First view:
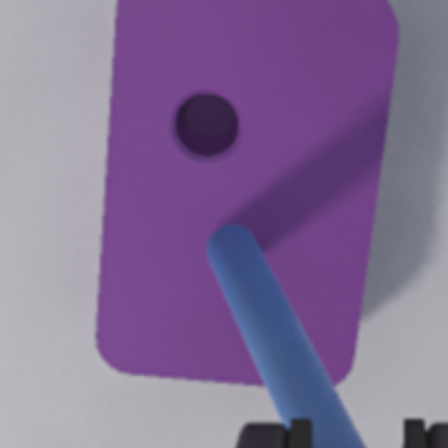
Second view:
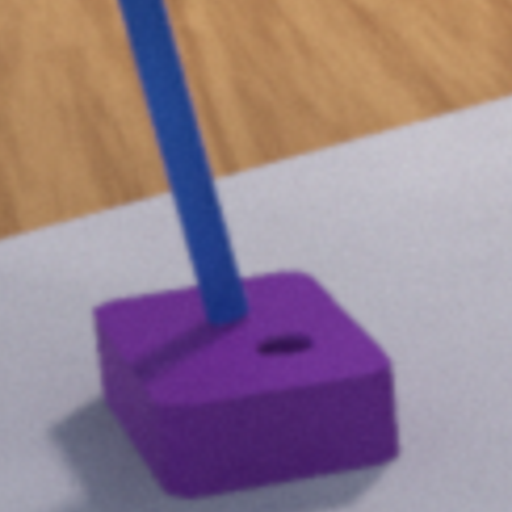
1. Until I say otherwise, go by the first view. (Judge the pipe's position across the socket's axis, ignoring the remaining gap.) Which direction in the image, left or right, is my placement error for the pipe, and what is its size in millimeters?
Right, 2.9 mm
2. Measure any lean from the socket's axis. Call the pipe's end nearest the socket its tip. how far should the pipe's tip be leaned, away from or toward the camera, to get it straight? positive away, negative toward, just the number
+2.4°
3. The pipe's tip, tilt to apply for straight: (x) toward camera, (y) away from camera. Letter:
y
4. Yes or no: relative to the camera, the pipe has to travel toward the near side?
Yes
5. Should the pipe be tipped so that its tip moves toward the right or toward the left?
Its tip should move toward the right.
